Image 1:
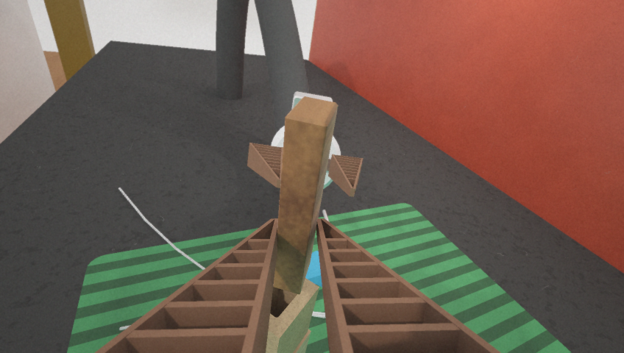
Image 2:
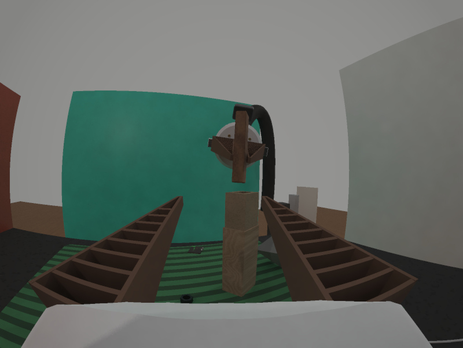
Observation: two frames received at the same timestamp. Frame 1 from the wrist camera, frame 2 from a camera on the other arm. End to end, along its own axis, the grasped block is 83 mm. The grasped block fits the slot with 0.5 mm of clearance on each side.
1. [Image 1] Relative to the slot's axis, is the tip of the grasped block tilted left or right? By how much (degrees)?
Right, 2°
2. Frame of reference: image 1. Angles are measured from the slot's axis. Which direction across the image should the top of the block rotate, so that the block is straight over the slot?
Right
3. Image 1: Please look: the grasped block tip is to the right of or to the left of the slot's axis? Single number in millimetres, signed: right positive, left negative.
4.7
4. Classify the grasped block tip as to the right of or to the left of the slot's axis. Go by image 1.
Right
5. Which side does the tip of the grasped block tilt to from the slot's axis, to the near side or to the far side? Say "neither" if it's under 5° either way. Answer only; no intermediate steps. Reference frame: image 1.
neither
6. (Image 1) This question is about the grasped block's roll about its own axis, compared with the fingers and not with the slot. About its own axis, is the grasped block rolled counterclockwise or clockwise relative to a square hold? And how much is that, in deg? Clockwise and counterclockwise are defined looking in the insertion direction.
Clockwise, 16°
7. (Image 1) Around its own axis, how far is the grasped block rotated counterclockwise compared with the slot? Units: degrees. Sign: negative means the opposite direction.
19
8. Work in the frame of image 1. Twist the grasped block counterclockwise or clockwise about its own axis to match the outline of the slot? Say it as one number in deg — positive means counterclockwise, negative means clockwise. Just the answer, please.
-19
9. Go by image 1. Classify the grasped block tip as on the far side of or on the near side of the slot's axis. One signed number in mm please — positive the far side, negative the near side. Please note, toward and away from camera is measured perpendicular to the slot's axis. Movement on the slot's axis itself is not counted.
3.7
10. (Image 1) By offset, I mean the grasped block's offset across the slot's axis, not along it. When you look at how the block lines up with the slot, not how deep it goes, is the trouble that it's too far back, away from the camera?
Yes
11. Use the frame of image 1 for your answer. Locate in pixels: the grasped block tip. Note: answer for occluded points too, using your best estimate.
[292, 274]
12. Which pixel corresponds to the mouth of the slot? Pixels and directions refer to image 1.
[279, 294]
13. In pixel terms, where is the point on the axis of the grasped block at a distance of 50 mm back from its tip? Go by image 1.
[303, 191]
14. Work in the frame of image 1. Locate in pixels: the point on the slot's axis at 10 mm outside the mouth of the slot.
[281, 281]
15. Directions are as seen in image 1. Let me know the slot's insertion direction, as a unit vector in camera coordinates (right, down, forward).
[-0.15, 0.84, 0.52]
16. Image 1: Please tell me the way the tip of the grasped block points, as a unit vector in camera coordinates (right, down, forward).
[-0.12, 0.82, 0.56]
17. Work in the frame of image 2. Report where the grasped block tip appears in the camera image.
[238, 182]
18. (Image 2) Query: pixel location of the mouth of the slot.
[242, 192]
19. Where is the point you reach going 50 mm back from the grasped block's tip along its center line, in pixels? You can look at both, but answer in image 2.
[241, 139]
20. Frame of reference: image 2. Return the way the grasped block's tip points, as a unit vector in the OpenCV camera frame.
[-0.06, 0.99, -0.09]
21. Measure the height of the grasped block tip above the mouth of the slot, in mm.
11.1 mm
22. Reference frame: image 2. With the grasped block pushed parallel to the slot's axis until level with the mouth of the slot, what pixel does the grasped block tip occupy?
[238, 192]
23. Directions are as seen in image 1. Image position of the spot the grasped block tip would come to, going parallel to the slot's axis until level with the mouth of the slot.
[289, 289]
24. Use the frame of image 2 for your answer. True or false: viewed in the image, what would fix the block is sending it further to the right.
True
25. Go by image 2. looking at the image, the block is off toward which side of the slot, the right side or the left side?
the left side
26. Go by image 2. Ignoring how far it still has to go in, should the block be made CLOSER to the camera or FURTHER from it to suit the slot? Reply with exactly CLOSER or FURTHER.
FURTHER
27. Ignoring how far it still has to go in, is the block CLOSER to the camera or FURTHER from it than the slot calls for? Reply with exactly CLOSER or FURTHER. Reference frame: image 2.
CLOSER
